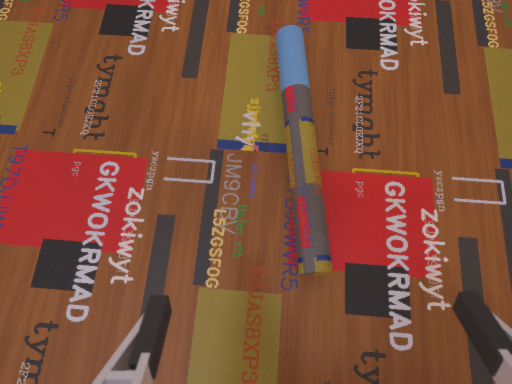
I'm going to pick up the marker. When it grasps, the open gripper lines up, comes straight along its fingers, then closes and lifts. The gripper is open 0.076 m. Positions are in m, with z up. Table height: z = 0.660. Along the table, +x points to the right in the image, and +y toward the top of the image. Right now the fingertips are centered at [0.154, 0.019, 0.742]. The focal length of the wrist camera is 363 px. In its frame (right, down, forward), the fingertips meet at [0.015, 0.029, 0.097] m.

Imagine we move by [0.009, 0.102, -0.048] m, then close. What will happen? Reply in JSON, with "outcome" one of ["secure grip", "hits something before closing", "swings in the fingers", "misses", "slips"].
{"outcome": "misses"}
